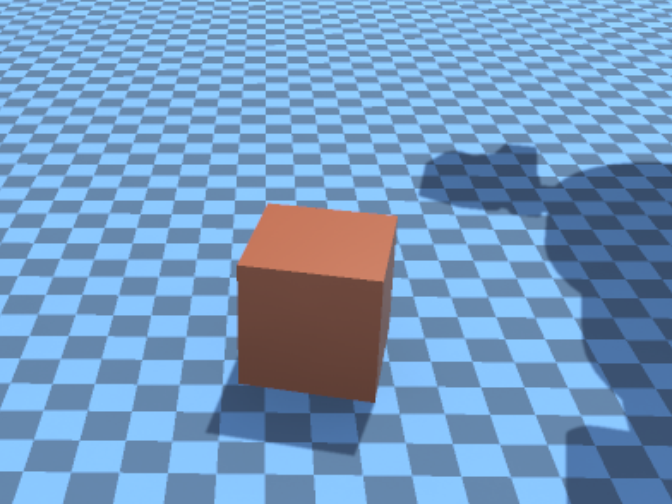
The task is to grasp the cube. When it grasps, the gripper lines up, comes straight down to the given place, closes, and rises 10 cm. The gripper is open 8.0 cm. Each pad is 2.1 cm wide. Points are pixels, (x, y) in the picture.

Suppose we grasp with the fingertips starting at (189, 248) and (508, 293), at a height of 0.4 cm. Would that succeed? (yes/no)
no
